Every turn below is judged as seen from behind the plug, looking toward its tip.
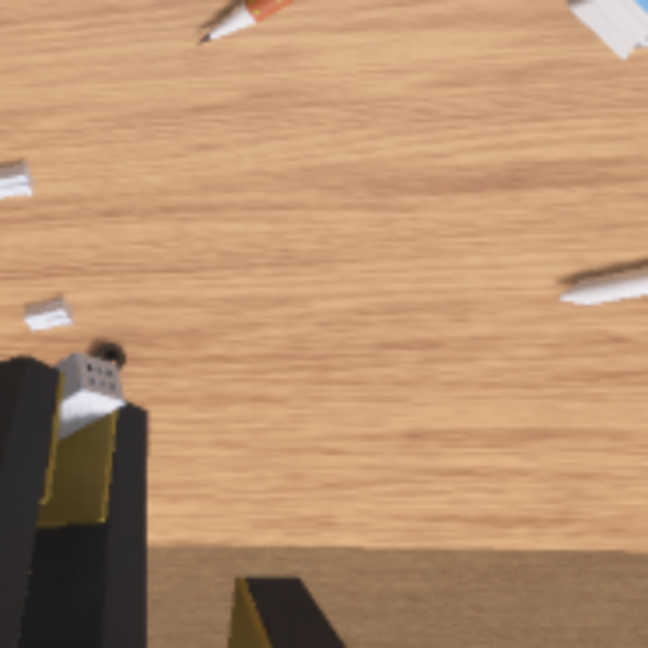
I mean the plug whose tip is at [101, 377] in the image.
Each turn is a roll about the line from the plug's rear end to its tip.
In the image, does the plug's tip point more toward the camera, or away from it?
Toward

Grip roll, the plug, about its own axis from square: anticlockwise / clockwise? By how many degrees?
Clockwise, 8°
